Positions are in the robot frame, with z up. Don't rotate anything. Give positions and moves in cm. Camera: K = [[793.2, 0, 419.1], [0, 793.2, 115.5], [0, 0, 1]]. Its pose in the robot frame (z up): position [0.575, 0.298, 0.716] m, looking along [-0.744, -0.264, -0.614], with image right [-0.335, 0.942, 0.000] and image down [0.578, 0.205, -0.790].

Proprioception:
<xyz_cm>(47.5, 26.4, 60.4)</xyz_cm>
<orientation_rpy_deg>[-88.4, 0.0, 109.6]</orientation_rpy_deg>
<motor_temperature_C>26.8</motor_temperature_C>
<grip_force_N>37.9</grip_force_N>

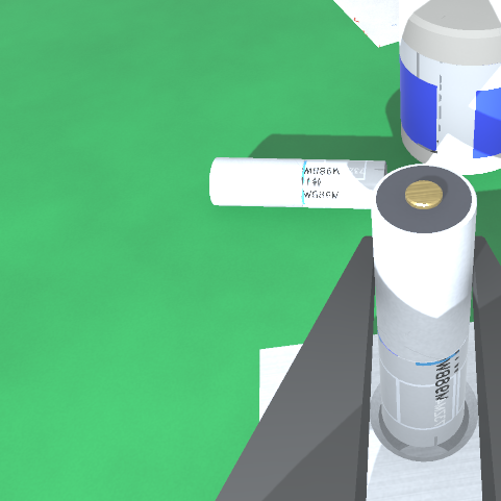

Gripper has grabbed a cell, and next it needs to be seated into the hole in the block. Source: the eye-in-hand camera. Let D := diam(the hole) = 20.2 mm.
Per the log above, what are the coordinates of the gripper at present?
(47.5, 26.4, 60.4)
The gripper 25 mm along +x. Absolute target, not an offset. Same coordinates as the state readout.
(50.0, 26.4, 60.4)
